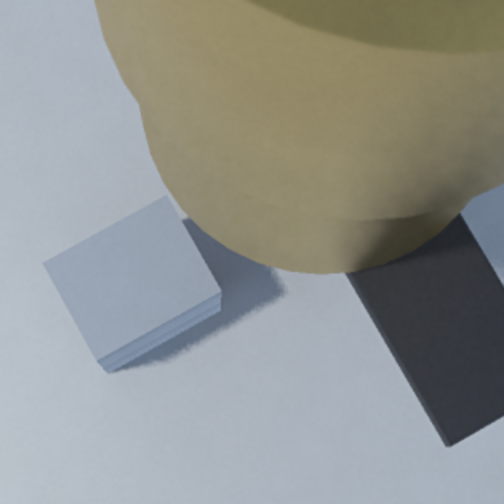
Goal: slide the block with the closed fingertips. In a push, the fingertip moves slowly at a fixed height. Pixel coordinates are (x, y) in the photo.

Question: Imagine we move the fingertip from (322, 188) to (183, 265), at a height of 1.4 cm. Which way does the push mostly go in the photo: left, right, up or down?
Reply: left

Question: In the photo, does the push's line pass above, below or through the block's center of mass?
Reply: Through it

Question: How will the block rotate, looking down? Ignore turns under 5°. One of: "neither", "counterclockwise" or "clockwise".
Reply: neither
